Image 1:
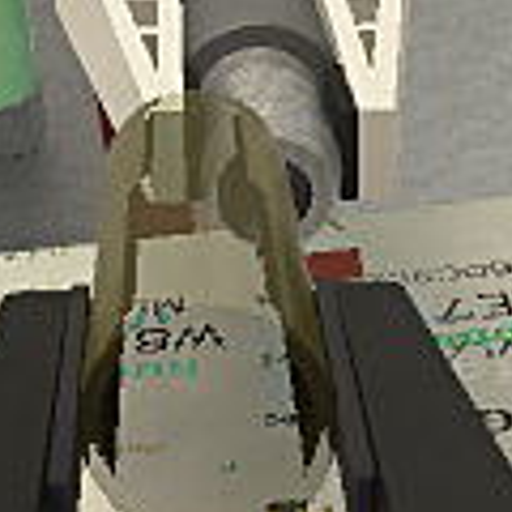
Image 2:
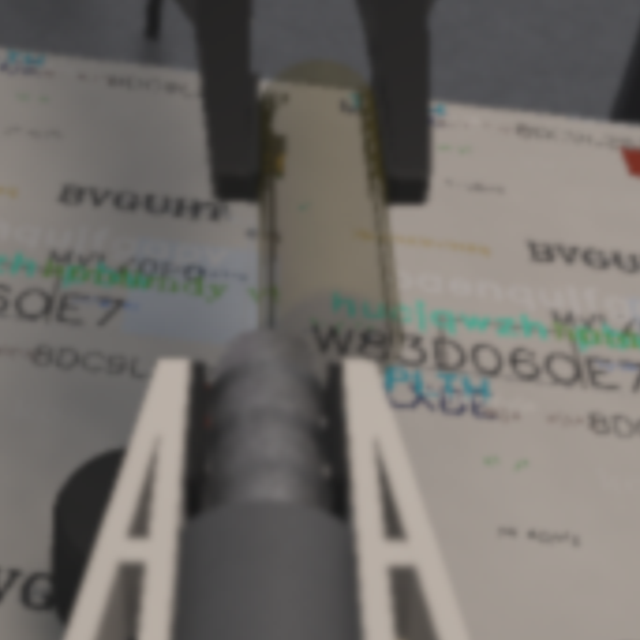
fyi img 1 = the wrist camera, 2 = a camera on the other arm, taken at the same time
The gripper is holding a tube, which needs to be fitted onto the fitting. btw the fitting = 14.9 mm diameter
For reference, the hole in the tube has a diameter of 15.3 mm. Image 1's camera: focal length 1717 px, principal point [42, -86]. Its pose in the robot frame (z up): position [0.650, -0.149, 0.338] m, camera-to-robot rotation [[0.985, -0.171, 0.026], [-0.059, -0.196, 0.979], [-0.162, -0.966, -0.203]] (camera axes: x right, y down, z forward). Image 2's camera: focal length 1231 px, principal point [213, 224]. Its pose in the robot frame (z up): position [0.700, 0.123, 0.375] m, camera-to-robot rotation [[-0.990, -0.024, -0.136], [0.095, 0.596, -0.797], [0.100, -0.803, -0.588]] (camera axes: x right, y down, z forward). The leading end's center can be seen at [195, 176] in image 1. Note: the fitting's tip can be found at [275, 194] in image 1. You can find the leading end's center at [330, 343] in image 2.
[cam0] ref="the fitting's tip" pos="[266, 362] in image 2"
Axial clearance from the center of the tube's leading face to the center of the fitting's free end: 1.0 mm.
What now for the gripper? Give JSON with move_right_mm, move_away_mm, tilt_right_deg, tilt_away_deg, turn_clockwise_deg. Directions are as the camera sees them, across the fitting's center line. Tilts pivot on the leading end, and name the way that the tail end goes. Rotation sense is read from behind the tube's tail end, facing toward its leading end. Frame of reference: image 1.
{"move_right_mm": 7.7, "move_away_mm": 3.1, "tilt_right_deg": 0, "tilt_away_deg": 0, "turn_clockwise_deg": 0}
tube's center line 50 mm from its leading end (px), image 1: [206, 407]
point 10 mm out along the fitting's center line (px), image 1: [281, 230]
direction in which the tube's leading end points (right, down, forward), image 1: [0.07, -0.18, 0.98]
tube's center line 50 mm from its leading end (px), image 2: [317, 119]
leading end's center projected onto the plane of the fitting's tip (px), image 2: [331, 348]
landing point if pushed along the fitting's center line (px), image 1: [195, 172]
